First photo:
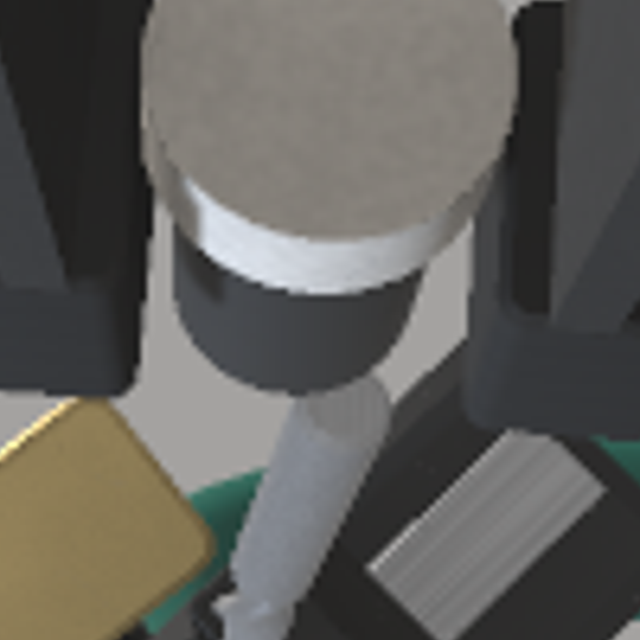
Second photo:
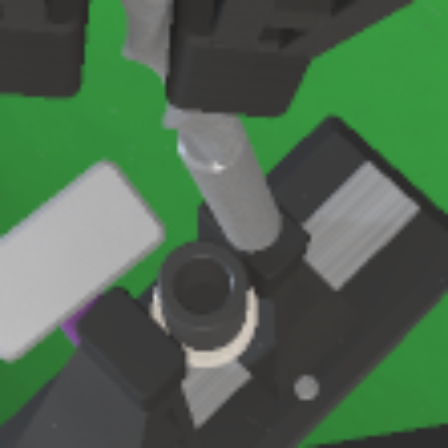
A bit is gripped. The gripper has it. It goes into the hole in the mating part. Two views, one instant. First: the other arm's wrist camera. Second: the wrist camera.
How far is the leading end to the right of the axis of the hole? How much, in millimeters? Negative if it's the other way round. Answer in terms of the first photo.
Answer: 4.4
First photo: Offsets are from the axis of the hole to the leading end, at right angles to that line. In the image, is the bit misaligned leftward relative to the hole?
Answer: No
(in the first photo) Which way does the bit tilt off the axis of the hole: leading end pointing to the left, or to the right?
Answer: right
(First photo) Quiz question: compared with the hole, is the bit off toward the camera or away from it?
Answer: Away from it
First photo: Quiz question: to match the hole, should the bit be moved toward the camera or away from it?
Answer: Toward it
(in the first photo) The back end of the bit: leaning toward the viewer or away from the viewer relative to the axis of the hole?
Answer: toward
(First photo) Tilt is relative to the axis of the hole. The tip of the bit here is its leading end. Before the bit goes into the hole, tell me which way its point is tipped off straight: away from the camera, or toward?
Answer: Away
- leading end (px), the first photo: (344, 402)
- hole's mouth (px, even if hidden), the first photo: (293, 282)
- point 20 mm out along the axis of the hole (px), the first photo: (272, 402)
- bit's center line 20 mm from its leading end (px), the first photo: (295, 515)
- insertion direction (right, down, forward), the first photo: [0.04, -0.26, -0.96]
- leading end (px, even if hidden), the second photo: (252, 225)
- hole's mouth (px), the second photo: (202, 284)
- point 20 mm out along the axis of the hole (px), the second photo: (201, 251)
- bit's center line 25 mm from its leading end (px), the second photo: (220, 158)
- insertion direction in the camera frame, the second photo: [0.10, 0.30, 0.95]
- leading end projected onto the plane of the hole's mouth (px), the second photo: (247, 277)
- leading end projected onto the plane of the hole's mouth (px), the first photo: (392, 225)
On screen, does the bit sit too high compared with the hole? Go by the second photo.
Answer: Yes
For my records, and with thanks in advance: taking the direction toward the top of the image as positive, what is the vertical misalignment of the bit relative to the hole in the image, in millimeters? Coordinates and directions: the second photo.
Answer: +0.7 mm
